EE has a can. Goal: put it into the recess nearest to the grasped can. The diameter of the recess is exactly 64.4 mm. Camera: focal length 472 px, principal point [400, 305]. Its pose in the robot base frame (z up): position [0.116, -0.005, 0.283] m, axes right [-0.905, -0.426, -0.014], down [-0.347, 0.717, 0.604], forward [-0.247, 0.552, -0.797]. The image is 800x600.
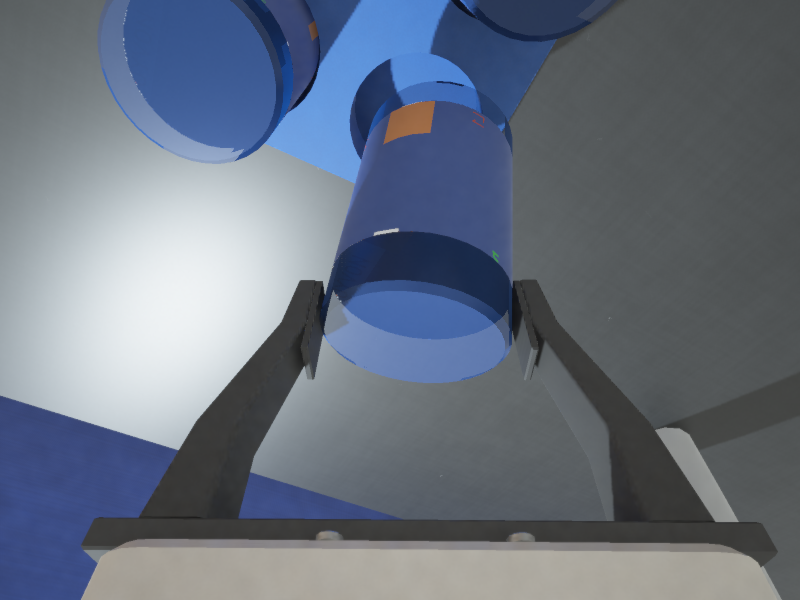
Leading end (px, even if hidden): [439, 145]
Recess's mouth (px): [416, 126]
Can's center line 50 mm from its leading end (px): [427, 234]
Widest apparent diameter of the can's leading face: 133 px
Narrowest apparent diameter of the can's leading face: 112 px
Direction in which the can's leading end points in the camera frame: [0.13, -0.83, 0.55]
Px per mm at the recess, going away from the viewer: 2.1
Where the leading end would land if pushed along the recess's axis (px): [435, 120]

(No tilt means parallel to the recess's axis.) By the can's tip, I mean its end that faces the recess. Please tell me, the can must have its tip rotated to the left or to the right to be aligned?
To the left.

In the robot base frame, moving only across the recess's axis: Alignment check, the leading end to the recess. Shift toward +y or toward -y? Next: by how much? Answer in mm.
+y, 7 mm

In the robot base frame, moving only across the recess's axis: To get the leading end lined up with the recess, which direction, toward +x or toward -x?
+x

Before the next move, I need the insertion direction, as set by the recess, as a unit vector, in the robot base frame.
[0.00, 0.00, -1.00]

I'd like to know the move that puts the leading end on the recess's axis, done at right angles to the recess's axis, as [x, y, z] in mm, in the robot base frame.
[7.1, 6.9, 0.0]

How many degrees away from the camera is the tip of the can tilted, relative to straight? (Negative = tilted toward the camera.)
-18°

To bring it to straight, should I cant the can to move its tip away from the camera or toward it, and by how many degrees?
Tip away from the camera, 18°

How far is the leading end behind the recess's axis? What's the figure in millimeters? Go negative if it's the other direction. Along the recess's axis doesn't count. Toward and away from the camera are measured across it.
-2

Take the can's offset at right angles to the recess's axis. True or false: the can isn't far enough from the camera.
True

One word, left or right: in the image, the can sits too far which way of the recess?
right

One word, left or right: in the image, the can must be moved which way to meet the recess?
left
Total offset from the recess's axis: 10 mm
